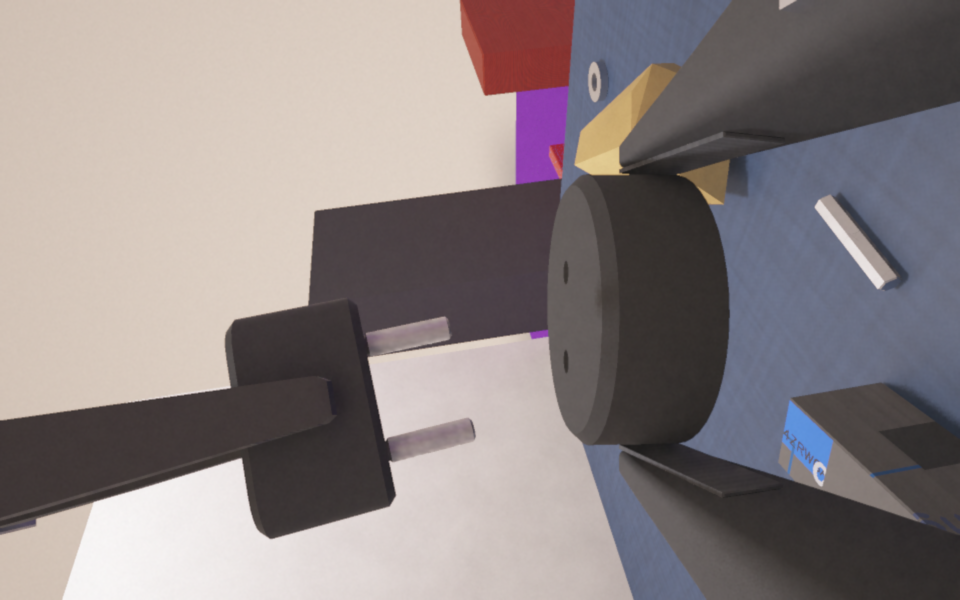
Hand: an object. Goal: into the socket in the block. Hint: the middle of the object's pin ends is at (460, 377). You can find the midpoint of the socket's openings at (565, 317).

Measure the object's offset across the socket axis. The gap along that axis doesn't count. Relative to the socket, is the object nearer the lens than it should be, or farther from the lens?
Nearer
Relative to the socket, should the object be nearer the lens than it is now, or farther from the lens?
Farther
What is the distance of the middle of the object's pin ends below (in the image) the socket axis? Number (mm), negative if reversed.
11.6
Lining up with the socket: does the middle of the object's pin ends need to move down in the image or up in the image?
up
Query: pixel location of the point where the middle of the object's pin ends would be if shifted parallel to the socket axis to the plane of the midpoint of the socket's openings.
(584, 375)
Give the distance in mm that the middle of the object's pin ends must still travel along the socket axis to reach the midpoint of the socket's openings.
22.9 mm
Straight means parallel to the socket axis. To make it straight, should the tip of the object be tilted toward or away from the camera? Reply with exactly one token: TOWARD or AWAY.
TOWARD
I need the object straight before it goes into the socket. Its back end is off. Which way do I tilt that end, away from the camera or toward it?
Away from the camera.
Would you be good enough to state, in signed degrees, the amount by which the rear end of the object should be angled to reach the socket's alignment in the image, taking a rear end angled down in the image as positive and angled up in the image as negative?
-12°
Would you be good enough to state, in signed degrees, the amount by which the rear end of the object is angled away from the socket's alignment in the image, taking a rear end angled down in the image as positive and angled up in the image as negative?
+12°
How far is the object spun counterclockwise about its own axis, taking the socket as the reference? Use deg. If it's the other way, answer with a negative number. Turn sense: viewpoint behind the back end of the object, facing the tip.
14
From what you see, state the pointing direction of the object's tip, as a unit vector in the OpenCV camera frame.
[0.96, -0.20, 0.21]
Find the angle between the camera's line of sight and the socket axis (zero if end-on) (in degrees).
78°
